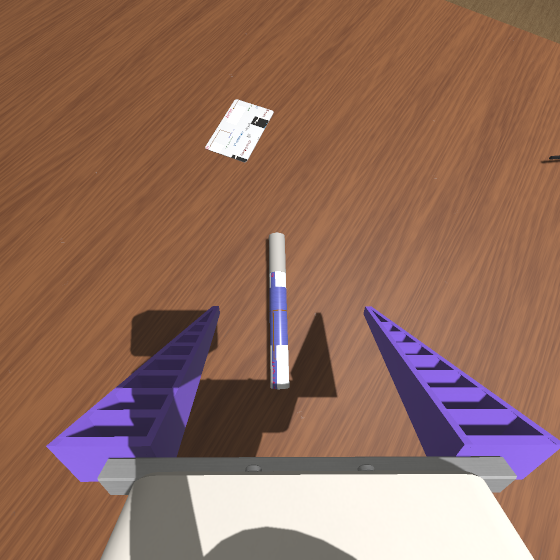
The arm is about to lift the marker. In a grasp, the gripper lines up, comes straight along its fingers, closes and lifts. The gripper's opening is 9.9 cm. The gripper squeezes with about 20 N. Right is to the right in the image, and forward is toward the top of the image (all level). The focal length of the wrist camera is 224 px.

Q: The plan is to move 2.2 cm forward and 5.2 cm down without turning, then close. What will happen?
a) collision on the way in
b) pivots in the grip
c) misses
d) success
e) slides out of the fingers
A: d

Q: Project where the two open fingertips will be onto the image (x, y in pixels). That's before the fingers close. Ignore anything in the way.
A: [235, 293] and [340, 294]
